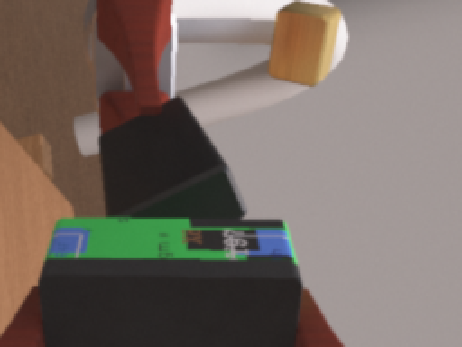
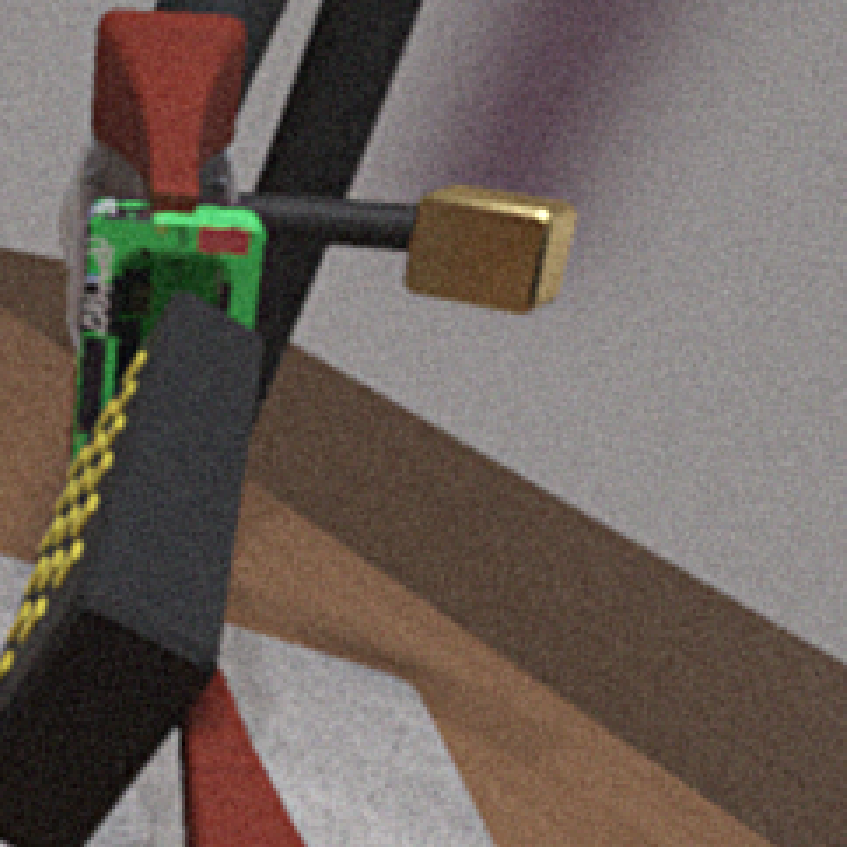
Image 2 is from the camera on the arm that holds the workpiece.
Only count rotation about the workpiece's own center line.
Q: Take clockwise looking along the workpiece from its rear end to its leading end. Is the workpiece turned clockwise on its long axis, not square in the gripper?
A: yes

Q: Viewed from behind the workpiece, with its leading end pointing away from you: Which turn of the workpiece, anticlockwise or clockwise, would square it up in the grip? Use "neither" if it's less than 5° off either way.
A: anticlockwise

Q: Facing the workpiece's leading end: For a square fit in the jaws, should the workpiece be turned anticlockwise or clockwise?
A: clockwise

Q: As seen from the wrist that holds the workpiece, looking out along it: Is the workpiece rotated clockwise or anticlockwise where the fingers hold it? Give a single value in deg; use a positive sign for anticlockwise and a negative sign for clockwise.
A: -25.8
